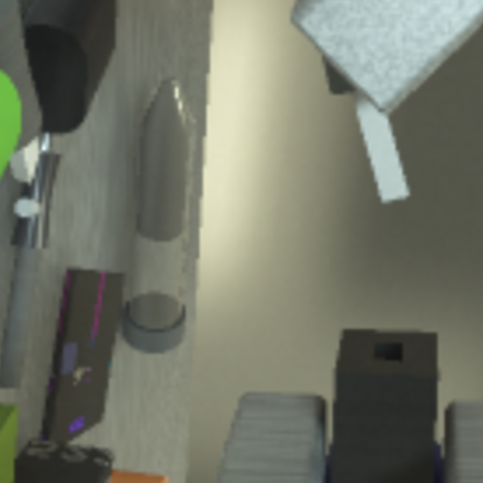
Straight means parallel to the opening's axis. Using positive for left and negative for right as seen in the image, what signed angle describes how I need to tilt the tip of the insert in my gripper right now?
17.3°
